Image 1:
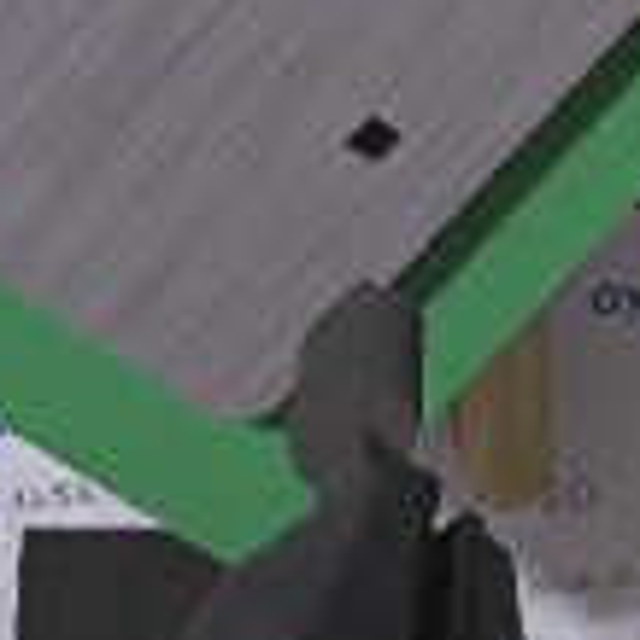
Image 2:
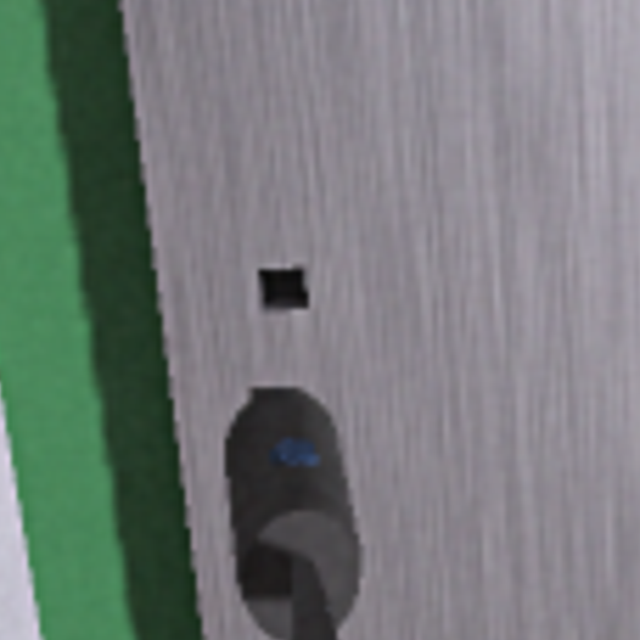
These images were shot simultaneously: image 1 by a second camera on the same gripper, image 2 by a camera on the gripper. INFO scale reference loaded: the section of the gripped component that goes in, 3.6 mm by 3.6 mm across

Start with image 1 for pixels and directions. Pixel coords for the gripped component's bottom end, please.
(365, 304)

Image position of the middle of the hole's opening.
(375, 141)

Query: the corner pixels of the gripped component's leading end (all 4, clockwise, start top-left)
(332, 303), (366, 275), (398, 305), (364, 333)

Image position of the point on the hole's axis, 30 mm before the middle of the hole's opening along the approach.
(400, 308)

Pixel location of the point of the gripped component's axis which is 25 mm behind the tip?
(352, 472)

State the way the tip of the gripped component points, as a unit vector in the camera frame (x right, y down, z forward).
[-0.09, -0.35, 0.93]

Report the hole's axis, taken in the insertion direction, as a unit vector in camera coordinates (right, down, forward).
[-0.18, -0.38, 0.91]

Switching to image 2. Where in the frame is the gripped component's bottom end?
(274, 409)

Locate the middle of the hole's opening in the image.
(283, 289)

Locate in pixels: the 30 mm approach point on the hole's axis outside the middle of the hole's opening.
(280, 502)

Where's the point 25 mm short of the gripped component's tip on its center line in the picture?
(307, 616)

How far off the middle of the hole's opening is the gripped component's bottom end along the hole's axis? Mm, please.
24 mm

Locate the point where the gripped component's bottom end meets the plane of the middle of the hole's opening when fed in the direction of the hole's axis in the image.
(277, 249)

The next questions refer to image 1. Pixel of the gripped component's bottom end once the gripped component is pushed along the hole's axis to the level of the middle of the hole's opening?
(349, 171)

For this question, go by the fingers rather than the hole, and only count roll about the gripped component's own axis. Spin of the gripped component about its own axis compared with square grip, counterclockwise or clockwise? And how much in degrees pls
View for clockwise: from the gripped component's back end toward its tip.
Can't tell exactly from this view: probably between 25 degrees clockwise and 7 degrees counterclockwise. A closer look or another angle would help.

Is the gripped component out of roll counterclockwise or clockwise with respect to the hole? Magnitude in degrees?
Hard to tell from this view: somewhere between 21 degrees clockwise and 11 degrees counterclockwise. I'd look again from closer, or from another side.

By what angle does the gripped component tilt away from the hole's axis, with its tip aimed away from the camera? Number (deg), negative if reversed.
2

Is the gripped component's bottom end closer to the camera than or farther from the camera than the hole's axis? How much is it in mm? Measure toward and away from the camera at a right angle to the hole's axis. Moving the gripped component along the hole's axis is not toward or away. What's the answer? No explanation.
farther, 3 mm

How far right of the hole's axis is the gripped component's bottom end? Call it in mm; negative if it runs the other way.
-3

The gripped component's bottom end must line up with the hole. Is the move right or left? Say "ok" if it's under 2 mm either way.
right
